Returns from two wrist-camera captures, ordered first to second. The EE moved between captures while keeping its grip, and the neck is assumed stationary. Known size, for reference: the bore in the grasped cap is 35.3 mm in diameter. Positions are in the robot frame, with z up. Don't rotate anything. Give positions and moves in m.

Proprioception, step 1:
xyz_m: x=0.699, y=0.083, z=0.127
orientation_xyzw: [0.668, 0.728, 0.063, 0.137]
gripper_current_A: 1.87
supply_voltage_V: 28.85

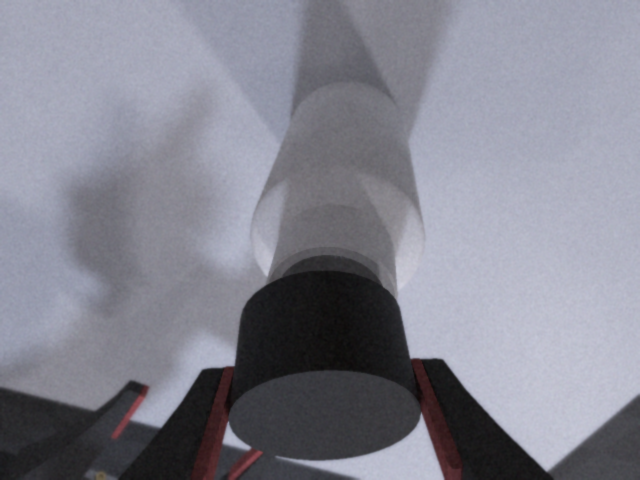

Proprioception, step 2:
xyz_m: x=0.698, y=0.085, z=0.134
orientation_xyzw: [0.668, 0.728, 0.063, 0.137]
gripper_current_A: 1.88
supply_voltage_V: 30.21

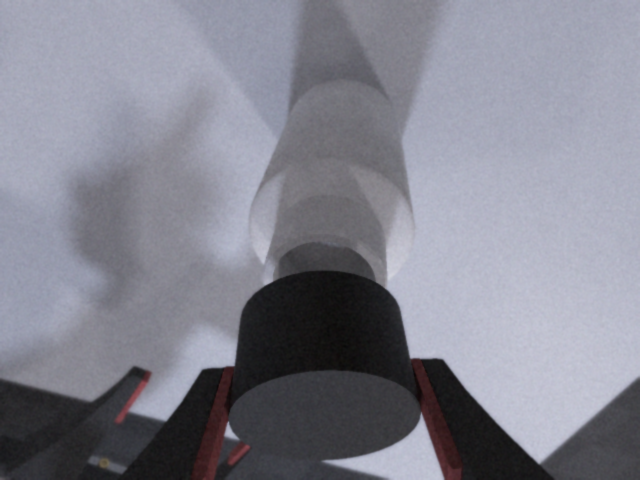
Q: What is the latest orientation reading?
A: [0.668, 0.728, 0.063, 0.137]
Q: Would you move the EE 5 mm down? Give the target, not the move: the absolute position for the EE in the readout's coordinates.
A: x=0.698, y=0.085, z=0.129
